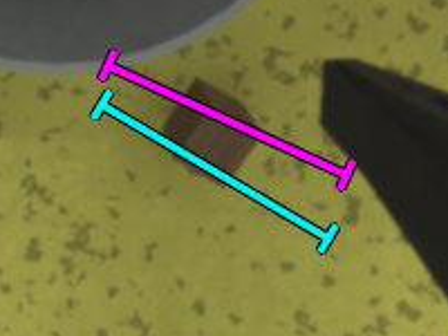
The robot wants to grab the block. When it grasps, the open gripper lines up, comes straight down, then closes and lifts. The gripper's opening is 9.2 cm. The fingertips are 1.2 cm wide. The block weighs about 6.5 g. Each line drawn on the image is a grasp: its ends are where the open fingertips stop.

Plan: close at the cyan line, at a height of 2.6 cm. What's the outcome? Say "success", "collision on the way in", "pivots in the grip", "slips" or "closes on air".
closes on air
